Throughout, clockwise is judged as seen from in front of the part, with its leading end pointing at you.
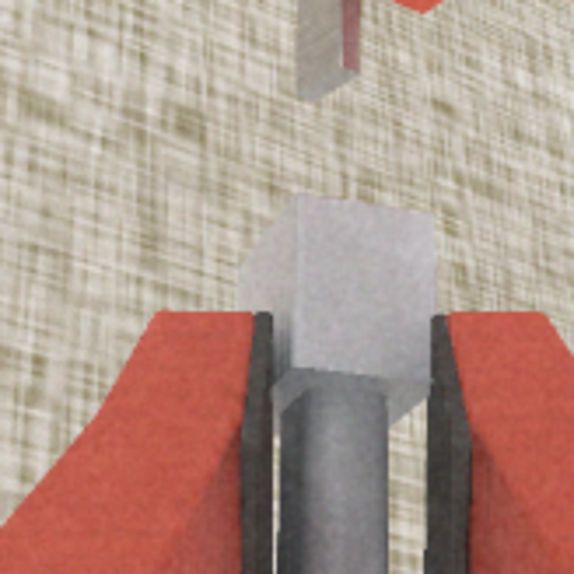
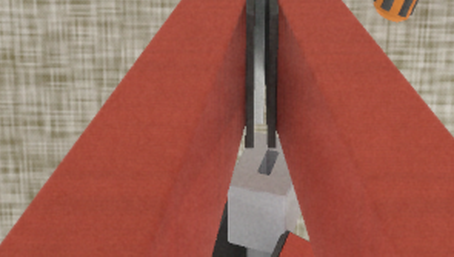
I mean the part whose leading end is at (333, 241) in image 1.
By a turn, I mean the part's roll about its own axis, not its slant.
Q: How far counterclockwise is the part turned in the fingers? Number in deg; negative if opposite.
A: 19
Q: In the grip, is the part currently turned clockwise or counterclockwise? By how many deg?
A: 19° counterclockwise
